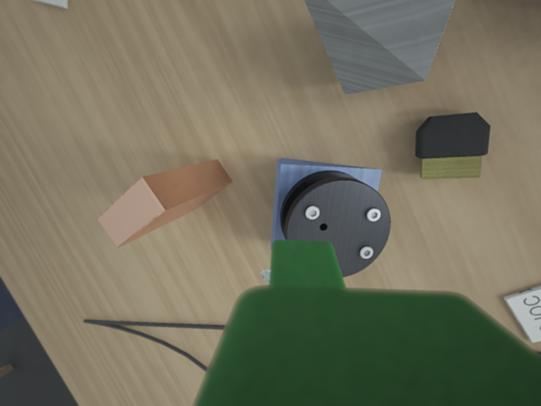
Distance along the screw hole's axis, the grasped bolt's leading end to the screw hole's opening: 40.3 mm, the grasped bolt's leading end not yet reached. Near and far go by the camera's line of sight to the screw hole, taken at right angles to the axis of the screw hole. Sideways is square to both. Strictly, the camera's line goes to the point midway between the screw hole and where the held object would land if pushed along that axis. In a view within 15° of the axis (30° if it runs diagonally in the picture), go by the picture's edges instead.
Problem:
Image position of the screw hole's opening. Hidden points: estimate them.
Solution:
(323, 227)
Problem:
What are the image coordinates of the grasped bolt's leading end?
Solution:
(265, 273)
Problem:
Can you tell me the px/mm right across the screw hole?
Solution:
2.2
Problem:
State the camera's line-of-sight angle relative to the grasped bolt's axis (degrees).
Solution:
26°
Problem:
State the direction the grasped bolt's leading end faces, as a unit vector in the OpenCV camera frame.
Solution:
[-0.35, -0.05, 0.94]
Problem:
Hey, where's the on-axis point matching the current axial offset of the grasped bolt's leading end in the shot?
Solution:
(360, 276)
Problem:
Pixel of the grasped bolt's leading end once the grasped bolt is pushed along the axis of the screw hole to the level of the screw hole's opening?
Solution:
(257, 223)
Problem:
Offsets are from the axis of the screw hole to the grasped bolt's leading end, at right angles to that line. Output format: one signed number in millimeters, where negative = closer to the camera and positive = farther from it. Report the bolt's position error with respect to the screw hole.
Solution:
-14.8
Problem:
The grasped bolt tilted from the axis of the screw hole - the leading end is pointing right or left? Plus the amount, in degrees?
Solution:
Can't tell exactly from this view: somewhere between 40° left and 5° left. A closer look or another angle would help.
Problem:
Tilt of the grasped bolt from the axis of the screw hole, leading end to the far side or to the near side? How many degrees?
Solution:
Unclear from this view: somewhere between 14° to the near side and 25° to the far side. A closer look or another angle would help.
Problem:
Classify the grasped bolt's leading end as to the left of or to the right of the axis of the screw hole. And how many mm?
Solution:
Left, 26.0 mm
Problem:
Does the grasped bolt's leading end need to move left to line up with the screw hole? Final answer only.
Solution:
No
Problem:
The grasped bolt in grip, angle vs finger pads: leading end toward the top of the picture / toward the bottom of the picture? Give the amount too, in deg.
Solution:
Hard to tell from this view: probably between 11° down and 40° down. A closer look or another angle would help.
